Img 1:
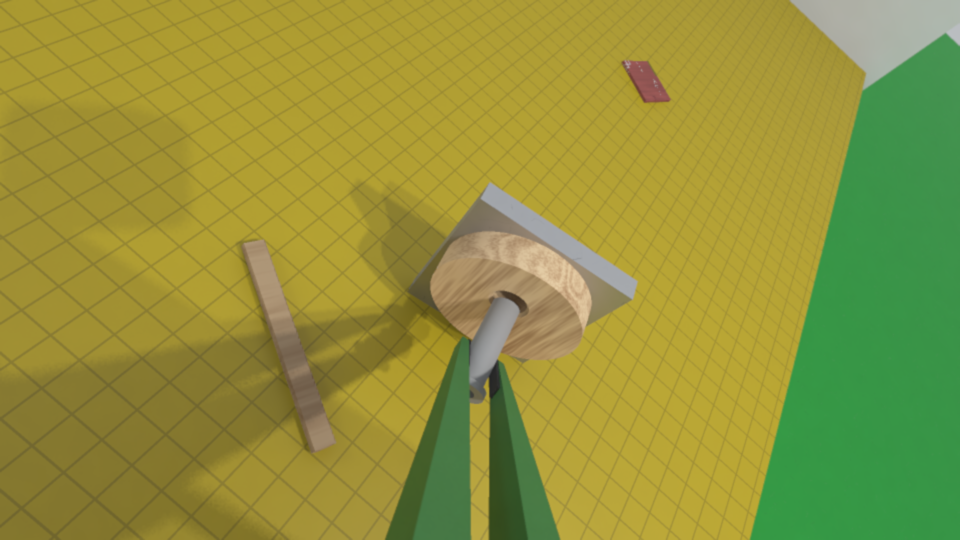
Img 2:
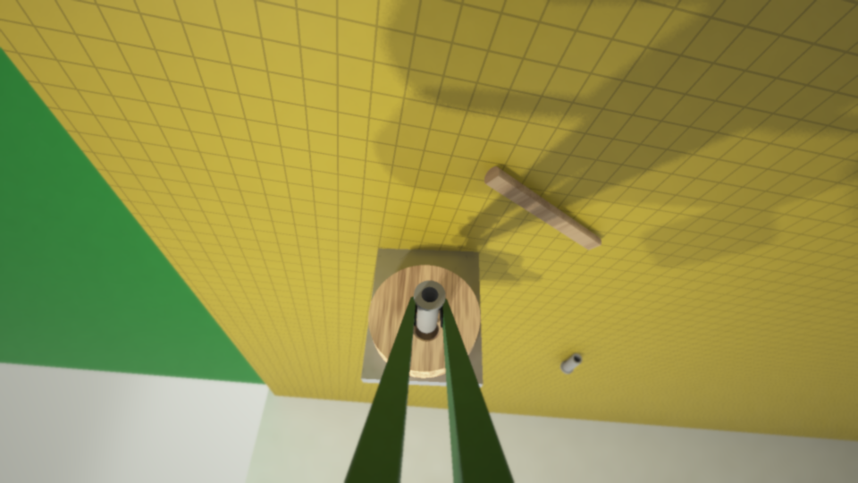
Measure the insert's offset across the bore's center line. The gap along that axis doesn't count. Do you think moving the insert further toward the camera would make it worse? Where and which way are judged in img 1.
No

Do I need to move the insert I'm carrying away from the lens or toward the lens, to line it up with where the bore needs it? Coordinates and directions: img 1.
I need to move it toward the lens.

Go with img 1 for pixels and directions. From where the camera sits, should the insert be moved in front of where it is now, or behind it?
in front

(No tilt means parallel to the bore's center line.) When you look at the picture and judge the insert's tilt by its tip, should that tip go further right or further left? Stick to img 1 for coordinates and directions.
The tip should go further left.
